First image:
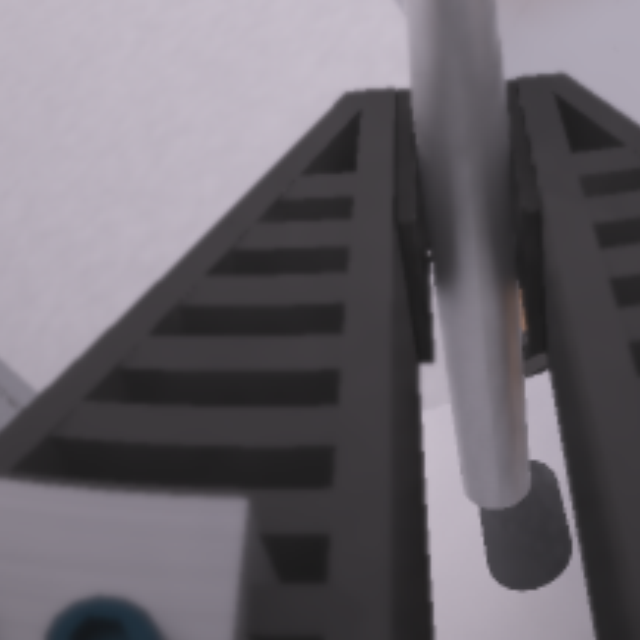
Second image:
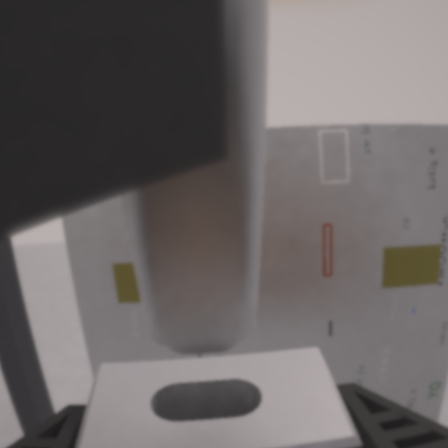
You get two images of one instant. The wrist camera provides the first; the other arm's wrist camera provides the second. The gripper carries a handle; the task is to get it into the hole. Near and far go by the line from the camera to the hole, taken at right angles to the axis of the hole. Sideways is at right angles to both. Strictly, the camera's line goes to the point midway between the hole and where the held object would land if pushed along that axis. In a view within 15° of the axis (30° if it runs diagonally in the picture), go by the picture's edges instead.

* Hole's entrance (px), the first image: (523, 522)
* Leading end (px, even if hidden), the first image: (493, 471)
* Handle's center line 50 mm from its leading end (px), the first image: (455, 81)
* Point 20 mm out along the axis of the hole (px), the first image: (453, 437)
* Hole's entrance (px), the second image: (206, 399)
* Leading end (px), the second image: (202, 342)
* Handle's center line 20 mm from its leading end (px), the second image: (194, 230)
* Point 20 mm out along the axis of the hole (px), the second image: (197, 289)
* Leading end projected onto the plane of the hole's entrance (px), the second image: (207, 403)
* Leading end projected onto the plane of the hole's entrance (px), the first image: (532, 518)
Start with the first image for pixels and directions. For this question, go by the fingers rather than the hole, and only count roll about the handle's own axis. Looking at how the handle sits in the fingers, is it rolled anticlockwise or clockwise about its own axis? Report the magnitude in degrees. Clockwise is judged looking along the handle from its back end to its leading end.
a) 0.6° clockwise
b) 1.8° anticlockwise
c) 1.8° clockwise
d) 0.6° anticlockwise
b
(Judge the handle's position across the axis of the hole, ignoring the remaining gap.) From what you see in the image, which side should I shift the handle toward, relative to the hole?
The left
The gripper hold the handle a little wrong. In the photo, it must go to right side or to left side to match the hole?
Left side
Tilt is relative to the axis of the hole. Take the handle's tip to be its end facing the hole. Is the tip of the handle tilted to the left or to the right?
The tip is tilted to the left.
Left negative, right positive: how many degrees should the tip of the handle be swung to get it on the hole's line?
16.7°
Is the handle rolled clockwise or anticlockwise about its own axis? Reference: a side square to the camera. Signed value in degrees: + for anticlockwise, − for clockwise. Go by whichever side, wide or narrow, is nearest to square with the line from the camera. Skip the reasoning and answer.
2.0
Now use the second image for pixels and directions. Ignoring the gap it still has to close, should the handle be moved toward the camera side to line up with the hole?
No
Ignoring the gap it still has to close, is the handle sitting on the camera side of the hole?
Yes
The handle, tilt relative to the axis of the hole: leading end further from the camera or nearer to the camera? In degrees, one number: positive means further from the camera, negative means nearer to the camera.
17.9
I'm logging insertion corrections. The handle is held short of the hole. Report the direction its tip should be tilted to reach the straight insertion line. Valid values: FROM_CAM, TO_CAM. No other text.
TO_CAM
